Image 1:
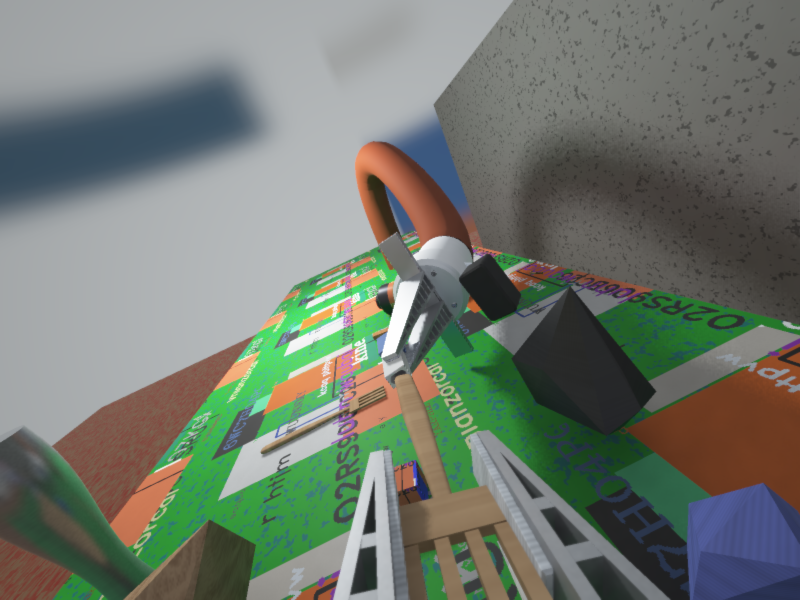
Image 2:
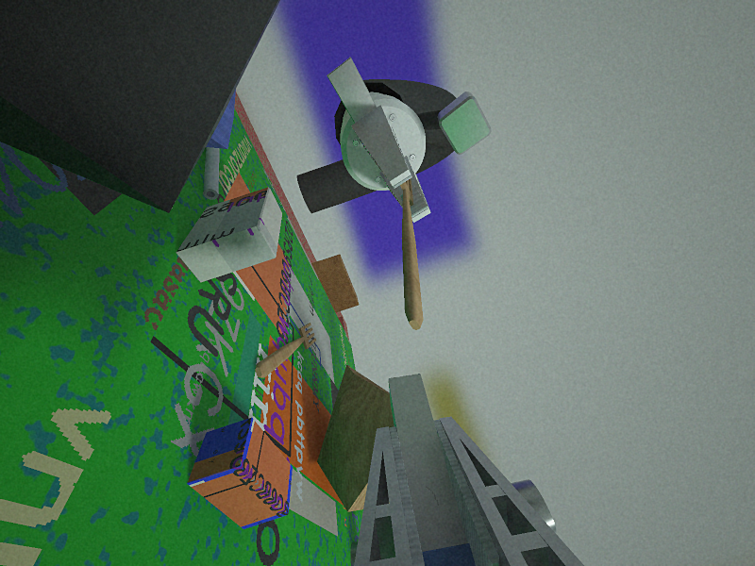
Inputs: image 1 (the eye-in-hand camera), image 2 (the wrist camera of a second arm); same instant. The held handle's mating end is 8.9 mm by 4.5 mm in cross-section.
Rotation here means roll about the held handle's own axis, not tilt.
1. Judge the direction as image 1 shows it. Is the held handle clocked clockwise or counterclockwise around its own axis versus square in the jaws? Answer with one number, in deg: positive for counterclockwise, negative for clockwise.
2
